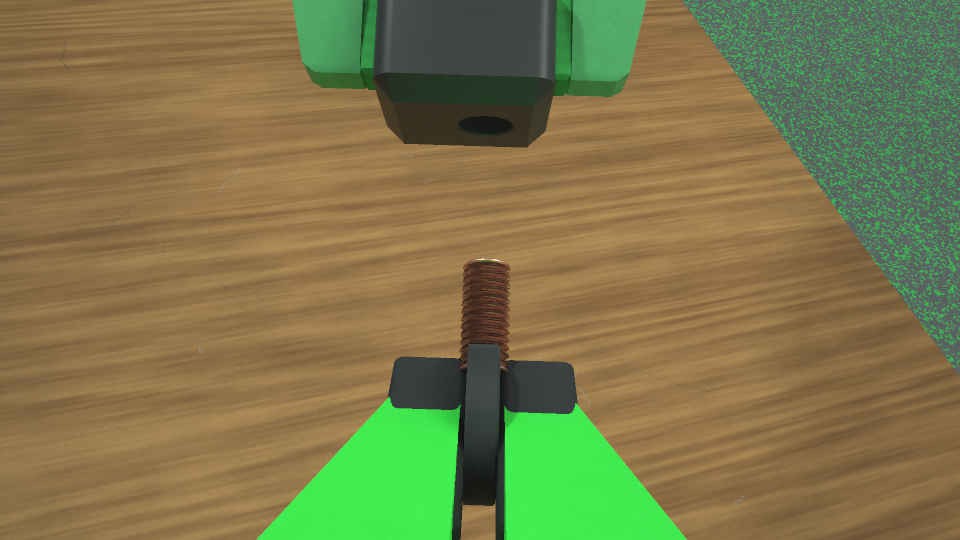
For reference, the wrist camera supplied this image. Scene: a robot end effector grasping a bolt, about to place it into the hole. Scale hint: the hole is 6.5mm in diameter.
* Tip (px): [487, 265]
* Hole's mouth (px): [485, 126]
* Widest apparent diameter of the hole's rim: 54 px
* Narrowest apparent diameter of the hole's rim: 19 px
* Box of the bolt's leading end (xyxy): [463, 257, 510, 273]
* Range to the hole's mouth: 10.3 cm
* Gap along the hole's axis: 16.0 mm
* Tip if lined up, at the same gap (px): [481, 257]
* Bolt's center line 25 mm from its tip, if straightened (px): [480, 475]
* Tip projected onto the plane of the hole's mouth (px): [491, 140]
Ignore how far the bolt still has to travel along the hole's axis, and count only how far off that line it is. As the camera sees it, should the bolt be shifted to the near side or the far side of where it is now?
the near side
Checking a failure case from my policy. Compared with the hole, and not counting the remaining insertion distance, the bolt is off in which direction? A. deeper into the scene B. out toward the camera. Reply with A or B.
A
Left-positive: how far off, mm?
-0.7 mm
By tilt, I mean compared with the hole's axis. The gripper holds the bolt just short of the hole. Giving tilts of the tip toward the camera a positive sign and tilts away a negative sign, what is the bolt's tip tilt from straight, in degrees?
-9.5°
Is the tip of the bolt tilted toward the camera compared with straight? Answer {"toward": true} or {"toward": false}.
{"toward": false}
